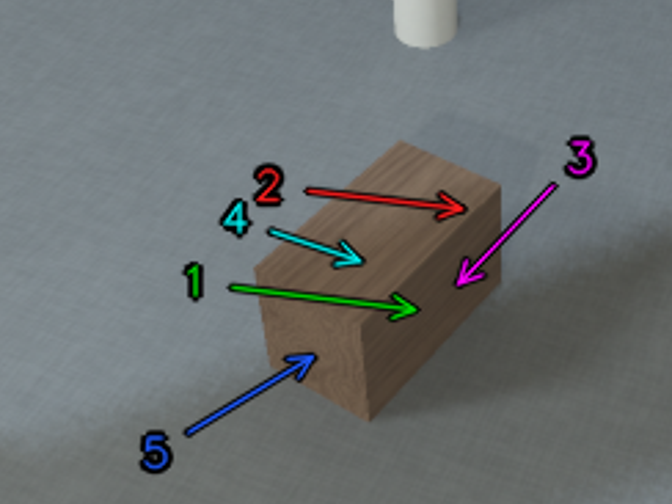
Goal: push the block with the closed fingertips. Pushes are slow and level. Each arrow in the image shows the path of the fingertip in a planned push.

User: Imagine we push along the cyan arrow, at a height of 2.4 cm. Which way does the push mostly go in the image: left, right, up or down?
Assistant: right

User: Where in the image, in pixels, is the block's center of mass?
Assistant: (385, 275)

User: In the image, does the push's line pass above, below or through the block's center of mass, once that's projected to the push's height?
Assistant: Through it

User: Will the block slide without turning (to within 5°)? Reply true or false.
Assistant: true
